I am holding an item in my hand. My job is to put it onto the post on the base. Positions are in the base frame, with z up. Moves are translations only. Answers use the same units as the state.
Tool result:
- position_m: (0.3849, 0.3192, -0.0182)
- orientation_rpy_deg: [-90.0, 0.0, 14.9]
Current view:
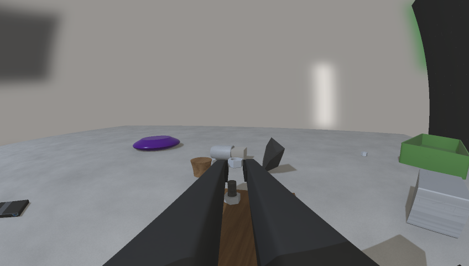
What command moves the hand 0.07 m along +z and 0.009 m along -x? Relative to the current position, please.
(-0.0090, 0.0000, 0.0700)
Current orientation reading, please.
[-90.0, 0.0, 14.9]
